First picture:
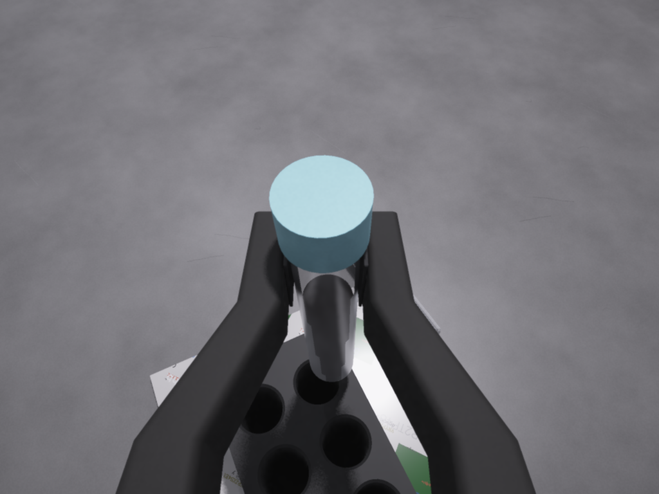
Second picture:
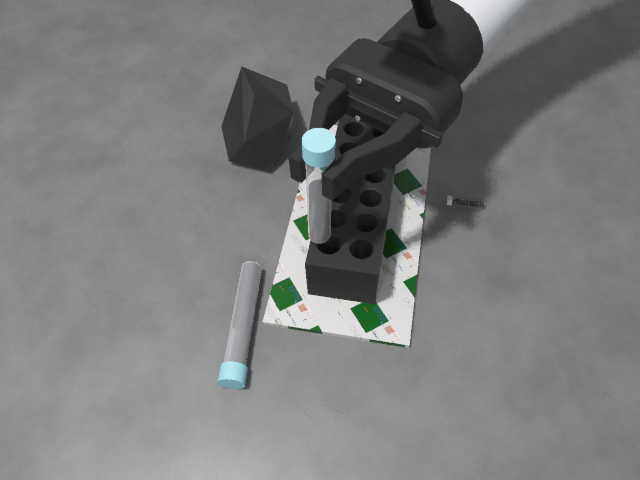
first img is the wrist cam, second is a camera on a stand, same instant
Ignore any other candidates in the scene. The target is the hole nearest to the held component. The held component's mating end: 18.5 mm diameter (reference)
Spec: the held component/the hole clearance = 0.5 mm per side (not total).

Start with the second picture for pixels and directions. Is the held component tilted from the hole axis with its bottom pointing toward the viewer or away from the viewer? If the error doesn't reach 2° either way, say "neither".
neither

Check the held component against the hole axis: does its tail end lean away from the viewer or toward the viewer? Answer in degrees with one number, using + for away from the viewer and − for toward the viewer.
-1.0

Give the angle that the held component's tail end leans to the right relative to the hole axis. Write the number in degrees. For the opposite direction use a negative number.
1.5

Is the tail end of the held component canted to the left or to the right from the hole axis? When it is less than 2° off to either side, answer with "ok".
ok
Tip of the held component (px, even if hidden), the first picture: (331, 360)
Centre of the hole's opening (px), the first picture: (317, 381)
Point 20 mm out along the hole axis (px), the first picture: (316, 367)
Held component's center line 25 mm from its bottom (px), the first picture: (330, 339)
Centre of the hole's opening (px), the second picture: (329, 243)
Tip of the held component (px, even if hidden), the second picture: (319, 234)
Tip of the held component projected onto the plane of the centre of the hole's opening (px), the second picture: (320, 244)
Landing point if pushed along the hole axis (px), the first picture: (331, 370)
